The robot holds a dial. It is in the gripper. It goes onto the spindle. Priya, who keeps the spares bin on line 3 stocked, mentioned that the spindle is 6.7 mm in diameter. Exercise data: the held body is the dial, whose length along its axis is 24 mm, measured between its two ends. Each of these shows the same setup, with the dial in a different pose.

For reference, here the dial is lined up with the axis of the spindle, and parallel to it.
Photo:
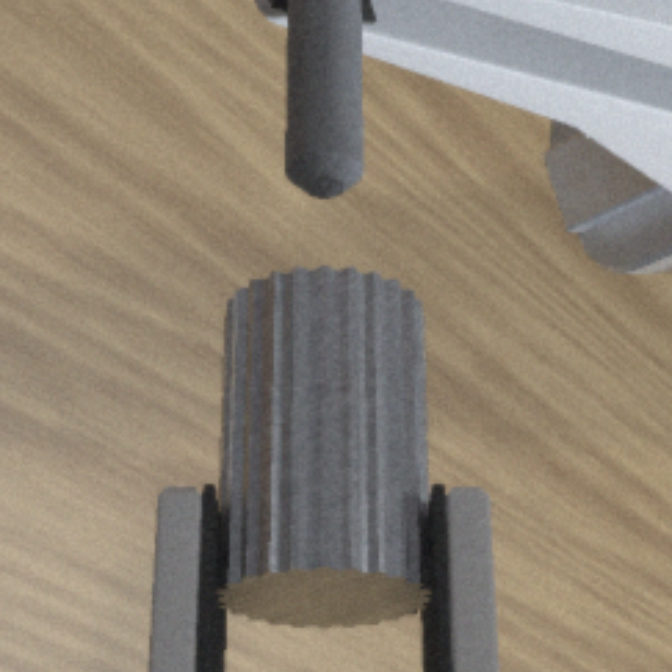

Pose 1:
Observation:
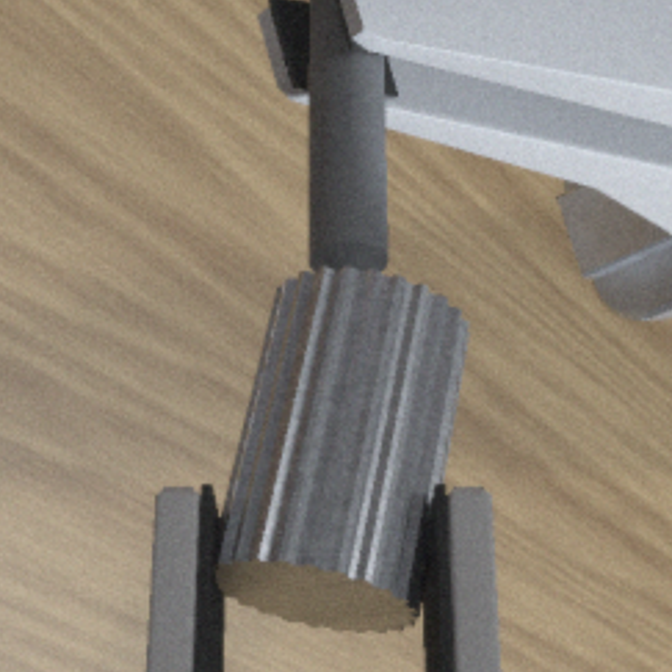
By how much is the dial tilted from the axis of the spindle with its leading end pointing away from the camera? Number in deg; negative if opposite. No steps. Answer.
+0.5
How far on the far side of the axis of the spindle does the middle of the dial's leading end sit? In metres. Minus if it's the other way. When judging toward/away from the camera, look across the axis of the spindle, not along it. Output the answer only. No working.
0.000
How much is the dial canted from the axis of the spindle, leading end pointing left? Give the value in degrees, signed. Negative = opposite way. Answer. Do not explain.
-11.4
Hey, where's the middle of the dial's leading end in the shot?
[371, 317]
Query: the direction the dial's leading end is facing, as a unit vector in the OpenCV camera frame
[0.20, -0.87, 0.44]
